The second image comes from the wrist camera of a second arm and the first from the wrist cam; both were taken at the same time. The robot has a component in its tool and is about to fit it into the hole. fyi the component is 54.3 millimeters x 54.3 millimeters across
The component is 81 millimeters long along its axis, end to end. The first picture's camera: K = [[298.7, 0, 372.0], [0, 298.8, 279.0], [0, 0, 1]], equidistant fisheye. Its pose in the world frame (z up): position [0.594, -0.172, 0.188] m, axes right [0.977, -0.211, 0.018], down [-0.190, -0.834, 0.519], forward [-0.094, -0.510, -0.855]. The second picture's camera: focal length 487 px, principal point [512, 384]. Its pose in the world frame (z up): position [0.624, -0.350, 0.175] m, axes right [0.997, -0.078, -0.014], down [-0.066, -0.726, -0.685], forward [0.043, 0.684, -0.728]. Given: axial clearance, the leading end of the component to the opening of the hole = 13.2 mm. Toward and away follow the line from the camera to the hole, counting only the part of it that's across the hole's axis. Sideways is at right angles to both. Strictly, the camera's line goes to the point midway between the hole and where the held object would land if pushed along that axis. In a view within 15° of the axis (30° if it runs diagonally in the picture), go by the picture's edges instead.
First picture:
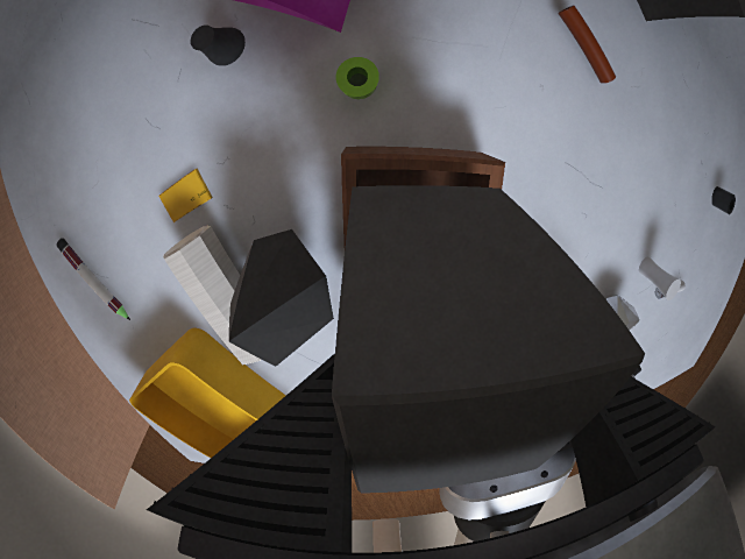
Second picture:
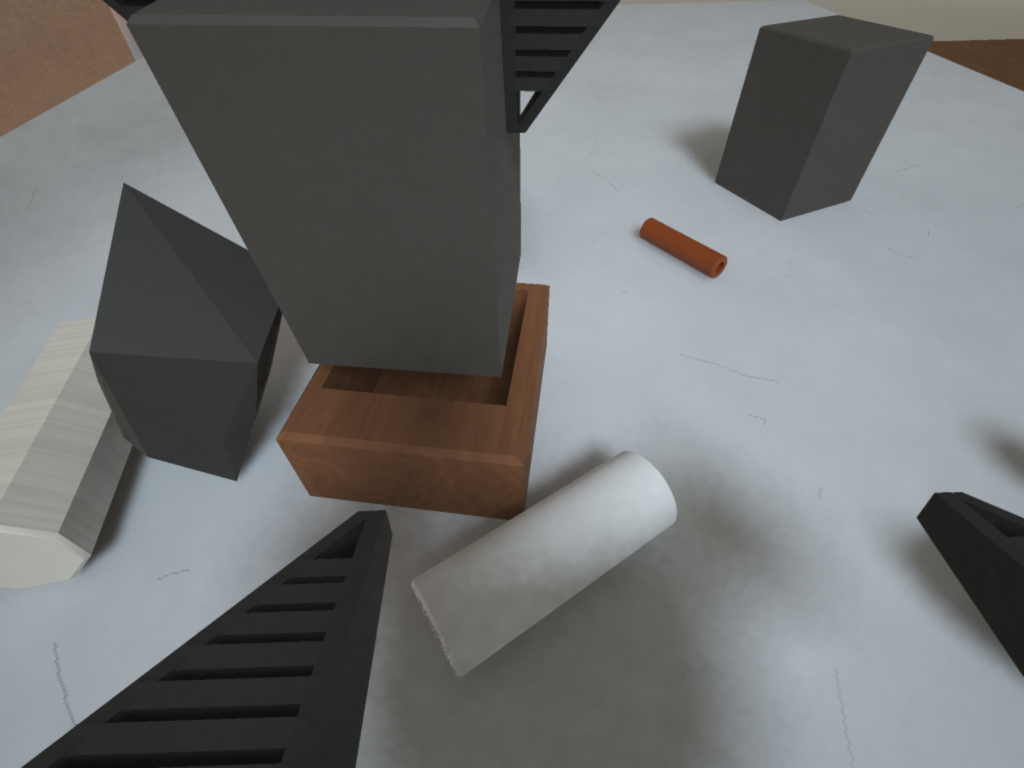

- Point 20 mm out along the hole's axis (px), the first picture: [430, 254]
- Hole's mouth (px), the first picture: [421, 233]
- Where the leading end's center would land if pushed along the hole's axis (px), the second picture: [431, 337]
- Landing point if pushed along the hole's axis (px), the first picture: [419, 236]
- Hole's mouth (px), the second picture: [435, 334]

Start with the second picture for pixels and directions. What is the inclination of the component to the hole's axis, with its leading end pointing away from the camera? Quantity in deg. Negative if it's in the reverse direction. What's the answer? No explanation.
5

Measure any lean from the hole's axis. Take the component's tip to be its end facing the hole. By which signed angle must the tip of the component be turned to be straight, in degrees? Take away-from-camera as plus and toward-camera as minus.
-5°
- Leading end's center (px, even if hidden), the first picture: [424, 250]

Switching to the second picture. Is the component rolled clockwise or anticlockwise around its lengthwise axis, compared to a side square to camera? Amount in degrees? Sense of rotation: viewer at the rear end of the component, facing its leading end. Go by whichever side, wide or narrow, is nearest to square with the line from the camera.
Clockwise, 21°
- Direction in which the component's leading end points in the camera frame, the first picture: [-0.02, -0.59, 0.80]
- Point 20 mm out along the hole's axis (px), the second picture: [426, 284]
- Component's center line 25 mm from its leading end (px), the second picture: [410, 236]

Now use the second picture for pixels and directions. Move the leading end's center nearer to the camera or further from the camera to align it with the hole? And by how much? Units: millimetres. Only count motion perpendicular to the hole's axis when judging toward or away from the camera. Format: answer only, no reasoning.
Further, 1 mm

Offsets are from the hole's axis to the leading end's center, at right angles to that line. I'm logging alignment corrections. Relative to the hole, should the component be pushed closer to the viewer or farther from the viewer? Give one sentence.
It should be pushed farther from the viewer.
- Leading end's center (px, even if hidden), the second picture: [425, 305]

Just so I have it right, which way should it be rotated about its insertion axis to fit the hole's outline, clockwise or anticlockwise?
Clockwise

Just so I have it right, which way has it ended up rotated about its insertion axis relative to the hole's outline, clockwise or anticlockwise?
Anticlockwise

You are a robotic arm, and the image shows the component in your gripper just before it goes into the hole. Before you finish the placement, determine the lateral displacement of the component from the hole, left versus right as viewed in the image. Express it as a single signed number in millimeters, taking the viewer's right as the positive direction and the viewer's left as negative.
-1 mm

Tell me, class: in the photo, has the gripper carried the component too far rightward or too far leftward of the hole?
It has carried it too far leftward.
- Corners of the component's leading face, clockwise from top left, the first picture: [355, 188], [496, 189], [474, 297], [361, 302]
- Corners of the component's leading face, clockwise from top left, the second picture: [368, 249], [518, 256], [498, 376], [314, 363]
